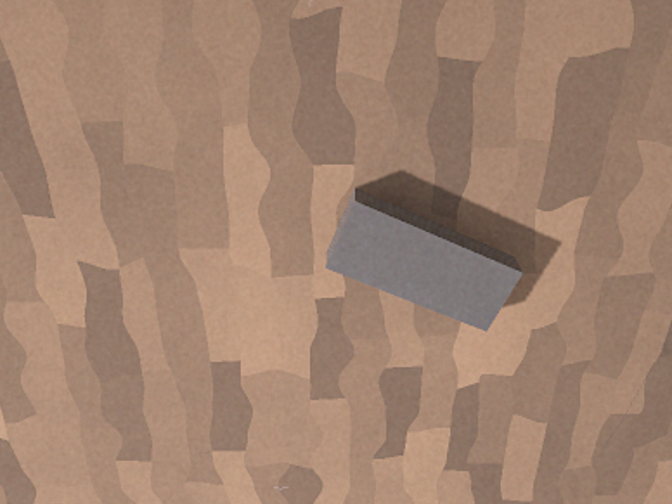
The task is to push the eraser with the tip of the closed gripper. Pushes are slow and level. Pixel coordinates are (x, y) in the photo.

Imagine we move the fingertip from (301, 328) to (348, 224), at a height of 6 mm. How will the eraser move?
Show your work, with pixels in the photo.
In the photo, it goes mostly up.
The center of mass is at (423, 262).
The push's line passes left of the center of mass.
Pushing up, left of the center of mass, turns it clockwise.
Answer: It slides, and turns clockwise by about 35° (seen from above).
